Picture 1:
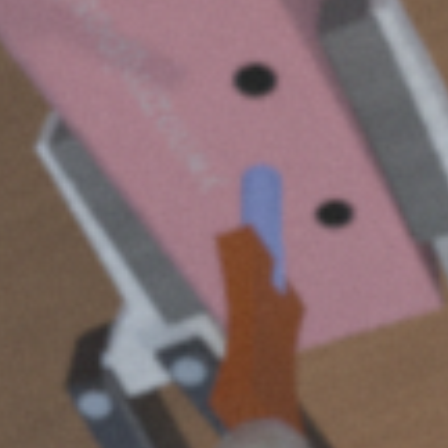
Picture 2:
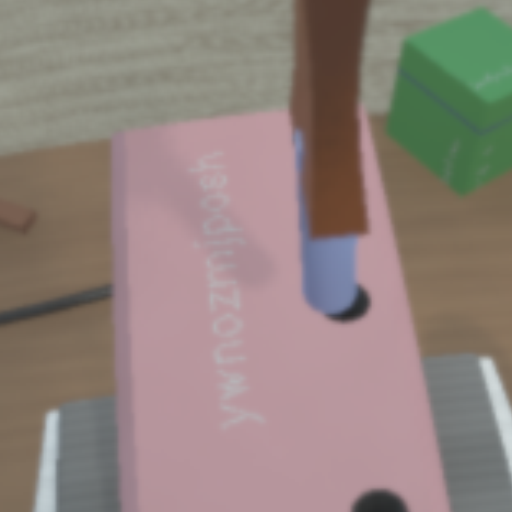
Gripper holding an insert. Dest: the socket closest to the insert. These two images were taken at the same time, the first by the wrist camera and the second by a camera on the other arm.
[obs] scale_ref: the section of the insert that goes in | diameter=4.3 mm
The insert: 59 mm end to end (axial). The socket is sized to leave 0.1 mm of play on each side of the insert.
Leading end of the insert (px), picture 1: [261, 179]
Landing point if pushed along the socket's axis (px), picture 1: [261, 126]
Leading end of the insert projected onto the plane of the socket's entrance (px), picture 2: [330, 357]
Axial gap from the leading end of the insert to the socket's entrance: 10 mm
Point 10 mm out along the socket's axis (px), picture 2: [344, 232]
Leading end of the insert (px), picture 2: [329, 293]
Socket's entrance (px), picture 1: [255, 80]
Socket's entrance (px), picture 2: [344, 301]
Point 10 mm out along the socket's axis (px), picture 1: [254, 134]
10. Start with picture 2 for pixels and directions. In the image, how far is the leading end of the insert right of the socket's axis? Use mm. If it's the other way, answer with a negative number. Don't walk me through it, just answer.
-1
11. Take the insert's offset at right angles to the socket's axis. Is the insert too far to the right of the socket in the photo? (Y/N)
N
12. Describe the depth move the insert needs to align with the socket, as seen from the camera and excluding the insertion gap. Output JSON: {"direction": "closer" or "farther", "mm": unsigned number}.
{"direction": "farther", "mm": 6}
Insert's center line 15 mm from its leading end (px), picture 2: [327, 166]
